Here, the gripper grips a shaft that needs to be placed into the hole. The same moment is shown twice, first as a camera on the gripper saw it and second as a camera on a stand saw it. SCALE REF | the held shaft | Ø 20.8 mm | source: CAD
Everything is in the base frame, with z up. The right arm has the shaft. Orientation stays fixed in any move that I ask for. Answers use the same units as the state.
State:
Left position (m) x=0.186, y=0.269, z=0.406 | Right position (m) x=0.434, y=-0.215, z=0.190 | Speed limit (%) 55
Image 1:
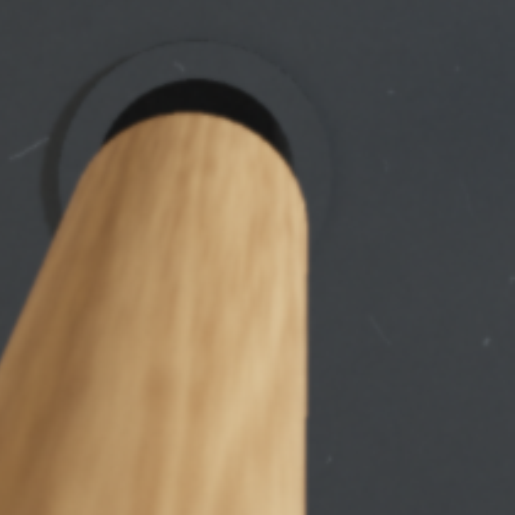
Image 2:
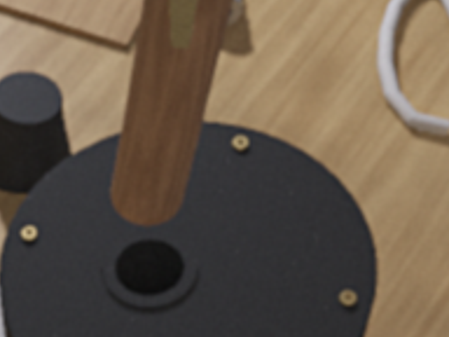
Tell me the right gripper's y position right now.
-0.215
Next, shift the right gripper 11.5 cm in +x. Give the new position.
x=0.549, y=-0.215, z=0.190
